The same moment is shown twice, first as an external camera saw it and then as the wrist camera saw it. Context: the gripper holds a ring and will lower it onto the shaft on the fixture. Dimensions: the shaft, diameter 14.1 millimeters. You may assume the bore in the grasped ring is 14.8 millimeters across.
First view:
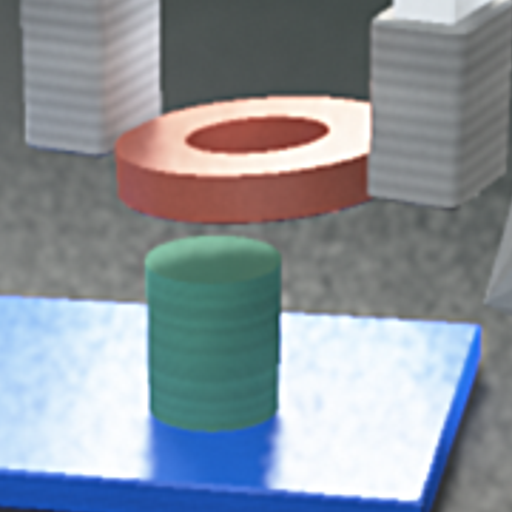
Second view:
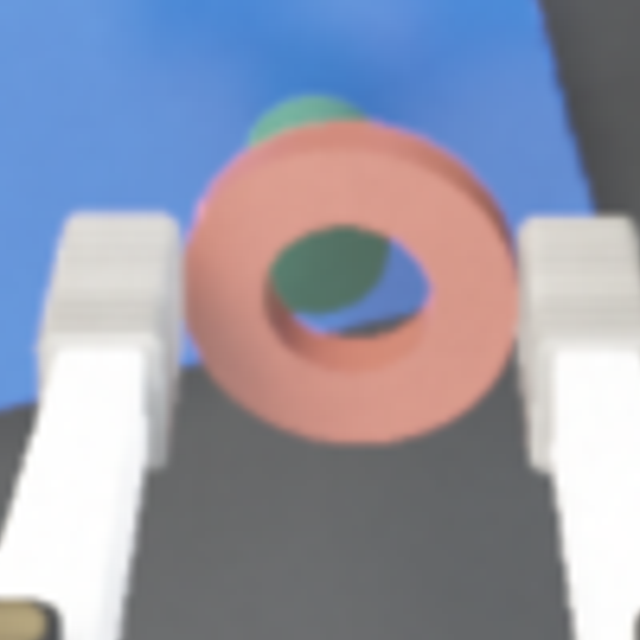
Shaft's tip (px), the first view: [213, 259]
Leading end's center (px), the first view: [260, 183]
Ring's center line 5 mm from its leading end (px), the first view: [257, 135]
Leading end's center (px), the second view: [352, 267]
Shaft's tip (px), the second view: [312, 251]
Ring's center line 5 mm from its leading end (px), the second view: [347, 299]
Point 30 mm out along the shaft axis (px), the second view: [305, 465]
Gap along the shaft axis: 7.6 mm
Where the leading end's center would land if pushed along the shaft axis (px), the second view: [352, 220]
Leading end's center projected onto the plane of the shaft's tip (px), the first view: [259, 254]
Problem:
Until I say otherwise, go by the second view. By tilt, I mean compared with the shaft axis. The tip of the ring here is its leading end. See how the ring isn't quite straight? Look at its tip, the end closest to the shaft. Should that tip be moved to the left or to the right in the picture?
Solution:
Left
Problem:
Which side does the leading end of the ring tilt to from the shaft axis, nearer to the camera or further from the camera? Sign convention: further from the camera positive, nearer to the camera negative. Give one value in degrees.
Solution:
1
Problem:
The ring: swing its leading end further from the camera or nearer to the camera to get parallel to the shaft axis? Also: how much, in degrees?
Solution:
1 degree nearer
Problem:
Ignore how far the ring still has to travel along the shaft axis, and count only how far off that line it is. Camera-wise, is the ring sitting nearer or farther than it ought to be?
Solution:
nearer
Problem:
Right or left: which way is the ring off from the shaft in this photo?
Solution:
It's off to the right.
